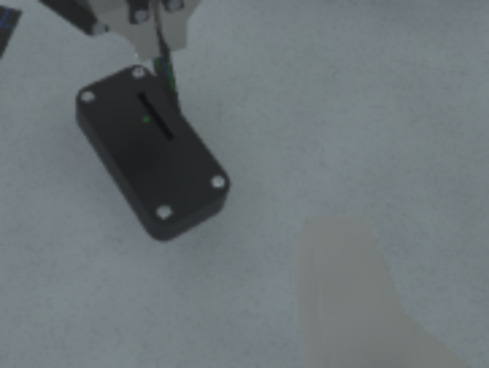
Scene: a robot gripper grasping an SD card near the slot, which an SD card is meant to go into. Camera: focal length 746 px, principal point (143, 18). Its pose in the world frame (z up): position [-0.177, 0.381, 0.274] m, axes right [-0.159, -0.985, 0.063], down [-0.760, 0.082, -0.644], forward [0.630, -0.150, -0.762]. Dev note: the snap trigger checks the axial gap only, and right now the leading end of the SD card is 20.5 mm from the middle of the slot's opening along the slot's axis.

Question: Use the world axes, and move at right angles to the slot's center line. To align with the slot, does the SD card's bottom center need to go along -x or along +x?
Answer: +x
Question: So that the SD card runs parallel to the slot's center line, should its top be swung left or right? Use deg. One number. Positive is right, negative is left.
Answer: 15
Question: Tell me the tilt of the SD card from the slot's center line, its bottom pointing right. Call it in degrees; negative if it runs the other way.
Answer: 15
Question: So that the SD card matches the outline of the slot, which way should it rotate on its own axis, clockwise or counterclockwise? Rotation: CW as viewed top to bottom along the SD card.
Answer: Counterclockwise
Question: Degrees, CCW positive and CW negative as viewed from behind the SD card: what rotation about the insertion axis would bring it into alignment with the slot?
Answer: 12°
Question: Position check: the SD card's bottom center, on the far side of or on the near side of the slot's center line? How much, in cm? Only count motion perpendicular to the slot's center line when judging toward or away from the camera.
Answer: 0.34 cm to the near side
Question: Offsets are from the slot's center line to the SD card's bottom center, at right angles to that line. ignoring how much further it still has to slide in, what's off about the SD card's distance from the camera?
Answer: it's too close
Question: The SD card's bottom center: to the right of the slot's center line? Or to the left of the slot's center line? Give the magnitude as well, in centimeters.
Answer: 0.36 cm right
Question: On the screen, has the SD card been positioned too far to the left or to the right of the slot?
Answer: It has been positioned too far to the right.
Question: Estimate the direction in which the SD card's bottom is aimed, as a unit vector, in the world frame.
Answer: [-0.26, -0.18, -0.95]
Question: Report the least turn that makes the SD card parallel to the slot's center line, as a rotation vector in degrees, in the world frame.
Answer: [11, -15, 0]
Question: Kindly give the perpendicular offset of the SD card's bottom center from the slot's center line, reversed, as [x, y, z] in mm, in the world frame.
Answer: [4.3, 2.5, 0.0]
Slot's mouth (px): (155, 115)
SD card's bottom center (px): (168, 94)
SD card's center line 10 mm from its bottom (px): (164, 75)
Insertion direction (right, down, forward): [-0.06, 0.64, 0.76]
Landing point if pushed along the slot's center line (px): (163, 123)
